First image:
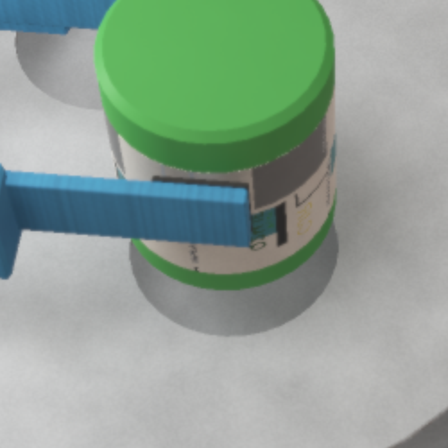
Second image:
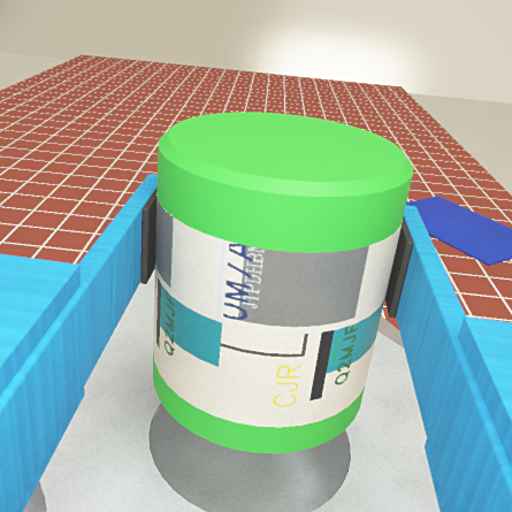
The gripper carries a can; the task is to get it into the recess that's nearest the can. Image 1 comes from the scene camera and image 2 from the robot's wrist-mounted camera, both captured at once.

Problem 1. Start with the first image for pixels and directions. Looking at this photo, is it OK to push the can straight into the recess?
Yes. It's lined up and straight, so push it straight in.

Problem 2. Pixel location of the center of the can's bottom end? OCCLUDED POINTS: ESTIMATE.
[230, 204]

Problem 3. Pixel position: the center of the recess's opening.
[234, 245]

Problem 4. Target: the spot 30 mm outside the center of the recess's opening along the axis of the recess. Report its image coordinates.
[227, 180]

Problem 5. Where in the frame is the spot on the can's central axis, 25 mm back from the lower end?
[224, 146]

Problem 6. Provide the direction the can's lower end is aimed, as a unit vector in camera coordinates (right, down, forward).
[0.00, 0.55, 0.84]

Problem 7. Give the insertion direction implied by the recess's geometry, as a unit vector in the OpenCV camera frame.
[0.00, 0.54, 0.84]

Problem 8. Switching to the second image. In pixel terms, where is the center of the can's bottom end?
[256, 379]

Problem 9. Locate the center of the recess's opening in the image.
[250, 434]

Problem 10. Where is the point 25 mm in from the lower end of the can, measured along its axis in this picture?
[266, 297]

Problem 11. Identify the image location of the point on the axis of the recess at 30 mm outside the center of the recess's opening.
[261, 345]

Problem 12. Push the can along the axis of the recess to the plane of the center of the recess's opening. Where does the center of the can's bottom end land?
[249, 434]

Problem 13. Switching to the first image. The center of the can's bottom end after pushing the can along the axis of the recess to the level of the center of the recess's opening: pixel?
[234, 245]
